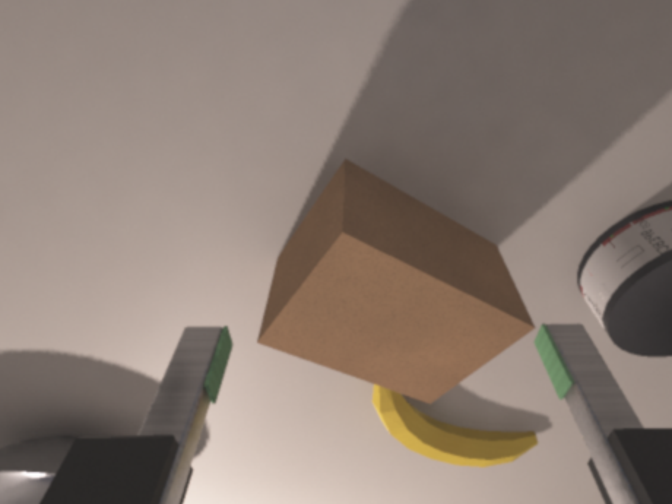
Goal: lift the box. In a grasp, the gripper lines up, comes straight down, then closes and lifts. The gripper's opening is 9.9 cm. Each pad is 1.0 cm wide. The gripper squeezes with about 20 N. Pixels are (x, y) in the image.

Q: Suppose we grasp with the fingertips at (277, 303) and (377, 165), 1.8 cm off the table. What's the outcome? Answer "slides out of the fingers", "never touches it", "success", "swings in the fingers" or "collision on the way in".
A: success
